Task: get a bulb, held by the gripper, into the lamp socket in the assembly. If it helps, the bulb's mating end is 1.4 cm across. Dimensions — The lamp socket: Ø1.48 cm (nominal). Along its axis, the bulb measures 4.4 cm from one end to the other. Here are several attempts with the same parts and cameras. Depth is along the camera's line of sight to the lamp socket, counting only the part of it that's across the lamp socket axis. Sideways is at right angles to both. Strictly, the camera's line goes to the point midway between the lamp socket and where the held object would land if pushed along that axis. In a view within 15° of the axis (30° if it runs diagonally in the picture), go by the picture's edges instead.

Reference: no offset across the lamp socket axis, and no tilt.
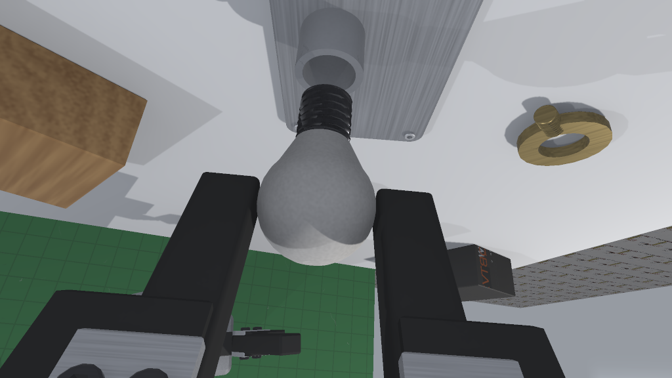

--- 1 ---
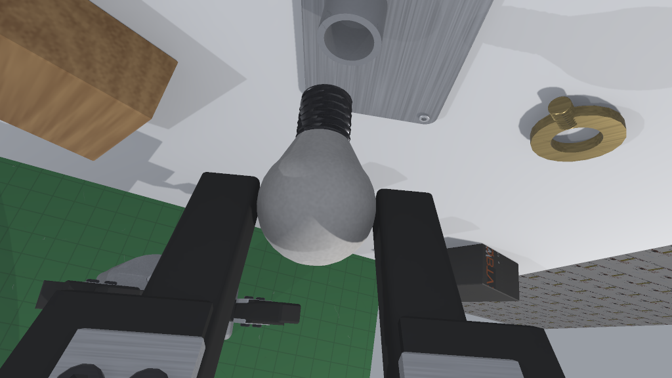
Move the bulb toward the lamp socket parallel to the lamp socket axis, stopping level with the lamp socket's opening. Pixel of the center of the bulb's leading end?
(340, 40)

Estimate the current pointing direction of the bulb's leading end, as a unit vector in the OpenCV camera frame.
[0.06, -0.90, 0.43]

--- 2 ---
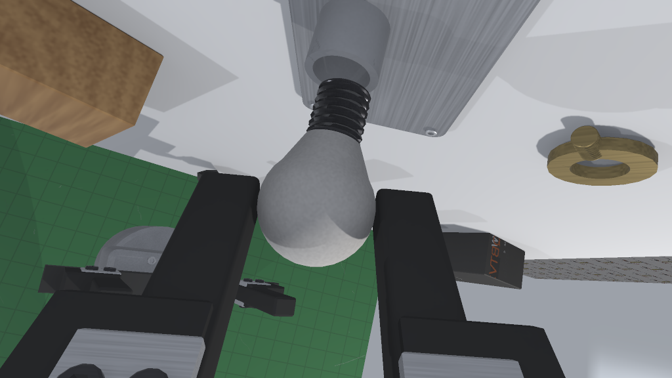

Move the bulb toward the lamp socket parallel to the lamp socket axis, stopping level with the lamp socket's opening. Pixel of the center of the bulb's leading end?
(347, 81)

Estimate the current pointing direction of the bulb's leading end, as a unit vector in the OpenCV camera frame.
[0.22, -0.94, 0.26]

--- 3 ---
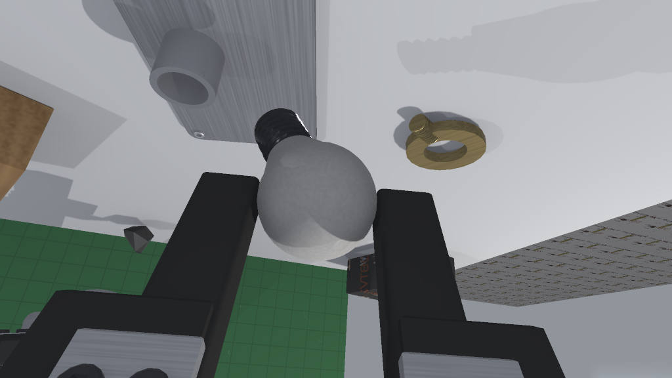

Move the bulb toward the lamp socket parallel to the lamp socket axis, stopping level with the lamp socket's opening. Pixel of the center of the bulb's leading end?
(282, 92)

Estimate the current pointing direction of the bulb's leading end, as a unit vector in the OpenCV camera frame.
[-0.40, -0.65, 0.64]

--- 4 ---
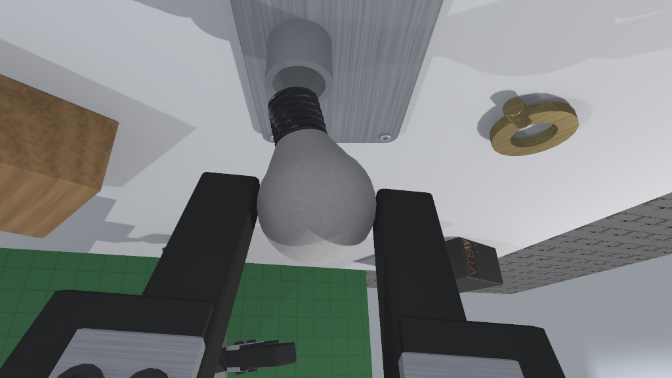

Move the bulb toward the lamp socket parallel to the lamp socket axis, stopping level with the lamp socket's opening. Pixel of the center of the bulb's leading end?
(293, 82)

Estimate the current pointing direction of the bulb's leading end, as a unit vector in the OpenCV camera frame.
[-0.23, -0.87, 0.44]

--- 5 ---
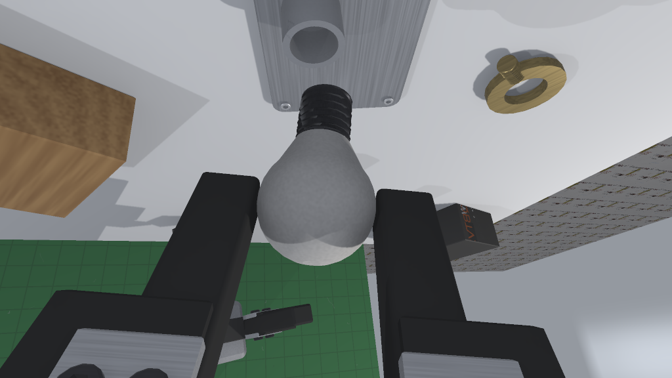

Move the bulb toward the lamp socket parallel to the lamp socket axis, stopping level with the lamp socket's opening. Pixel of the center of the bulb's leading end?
(320, 34)

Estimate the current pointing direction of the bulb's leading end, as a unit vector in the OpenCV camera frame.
[0.06, -0.90, 0.43]

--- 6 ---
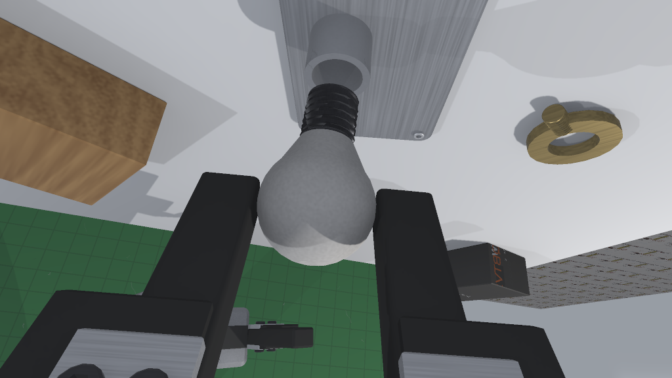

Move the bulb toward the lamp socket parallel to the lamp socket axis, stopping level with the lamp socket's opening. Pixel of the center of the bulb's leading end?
(336, 66)

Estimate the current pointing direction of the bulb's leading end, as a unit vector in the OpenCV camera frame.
[0.12, -0.91, 0.41]

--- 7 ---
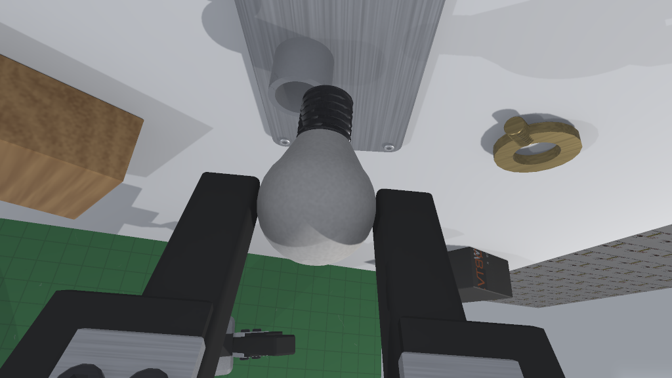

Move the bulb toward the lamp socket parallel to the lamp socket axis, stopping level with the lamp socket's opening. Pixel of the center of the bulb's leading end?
(330, 76)

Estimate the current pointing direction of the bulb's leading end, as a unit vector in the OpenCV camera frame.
[0.07, -0.89, 0.44]
